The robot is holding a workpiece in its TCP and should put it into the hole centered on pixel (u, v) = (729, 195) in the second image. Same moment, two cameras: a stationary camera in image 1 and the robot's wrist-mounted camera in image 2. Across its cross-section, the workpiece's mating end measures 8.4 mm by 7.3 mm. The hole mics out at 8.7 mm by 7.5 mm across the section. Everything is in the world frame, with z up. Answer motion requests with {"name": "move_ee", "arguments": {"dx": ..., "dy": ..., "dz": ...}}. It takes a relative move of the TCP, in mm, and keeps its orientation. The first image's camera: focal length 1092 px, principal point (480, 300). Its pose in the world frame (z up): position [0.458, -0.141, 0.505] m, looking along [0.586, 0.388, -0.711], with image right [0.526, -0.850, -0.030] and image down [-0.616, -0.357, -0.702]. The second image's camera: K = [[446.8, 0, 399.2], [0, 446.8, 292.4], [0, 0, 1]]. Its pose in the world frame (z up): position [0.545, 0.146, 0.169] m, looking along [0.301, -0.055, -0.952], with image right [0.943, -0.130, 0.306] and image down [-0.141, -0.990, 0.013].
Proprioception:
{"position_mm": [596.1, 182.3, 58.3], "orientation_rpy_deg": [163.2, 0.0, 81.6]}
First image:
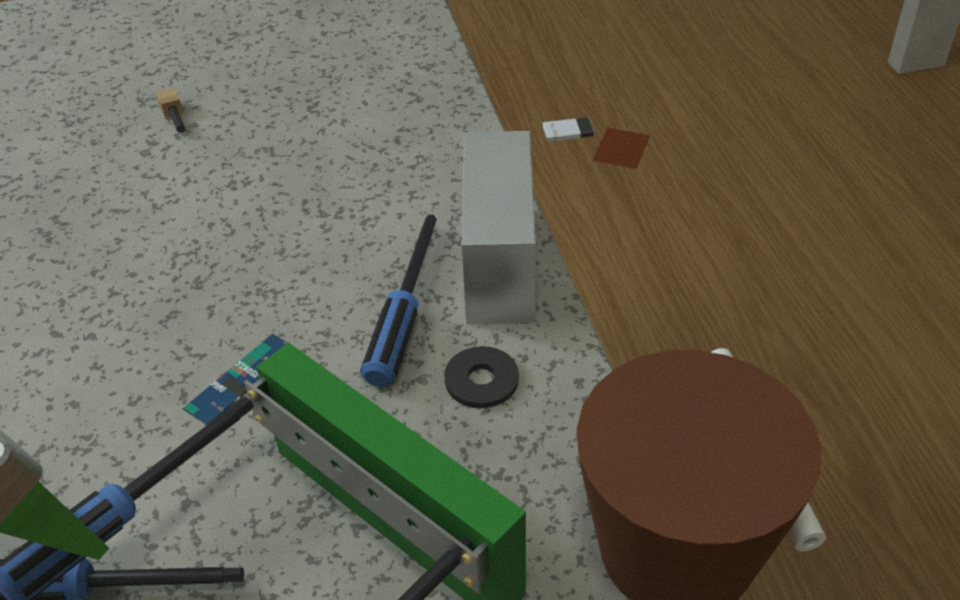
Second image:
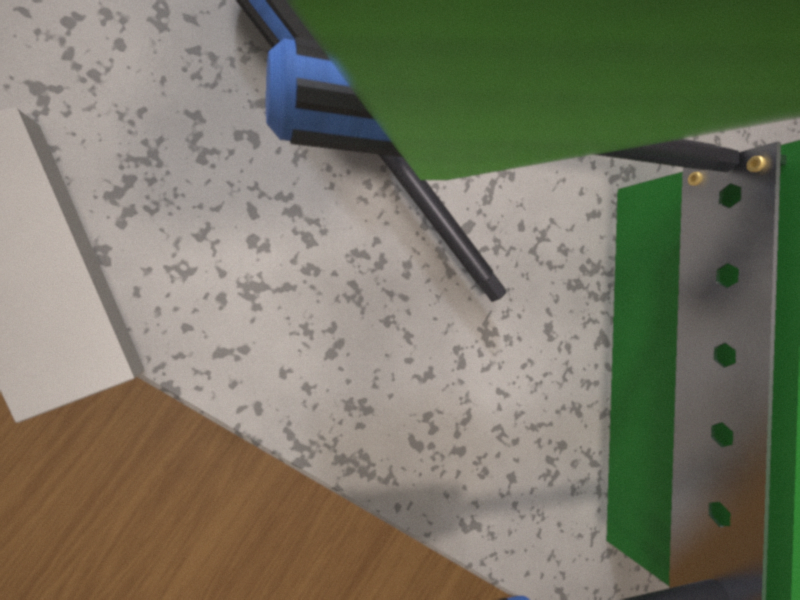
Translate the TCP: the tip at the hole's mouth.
{"name": "move_ee", "arguments": {"dx": -0.4, "dy": -11.7, "dz": -0.3}}

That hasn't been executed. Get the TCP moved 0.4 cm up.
{"name": "move_ee", "arguments": {"dx": 0.0, "dy": 0.0, "dz": 4.0}}
